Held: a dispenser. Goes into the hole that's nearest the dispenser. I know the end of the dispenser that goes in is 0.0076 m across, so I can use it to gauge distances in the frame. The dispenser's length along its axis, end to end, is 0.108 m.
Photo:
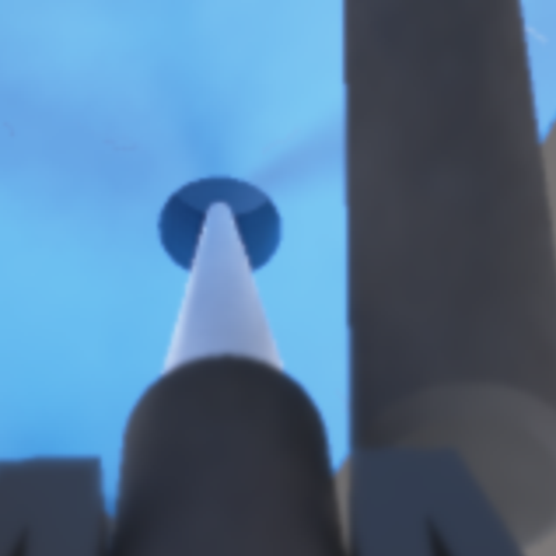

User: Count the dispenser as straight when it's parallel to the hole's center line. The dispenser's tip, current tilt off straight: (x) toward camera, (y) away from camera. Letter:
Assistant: y

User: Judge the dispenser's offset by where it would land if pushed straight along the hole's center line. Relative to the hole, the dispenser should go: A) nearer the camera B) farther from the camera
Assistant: B

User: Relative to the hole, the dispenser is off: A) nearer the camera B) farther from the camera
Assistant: A

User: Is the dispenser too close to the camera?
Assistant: Yes.
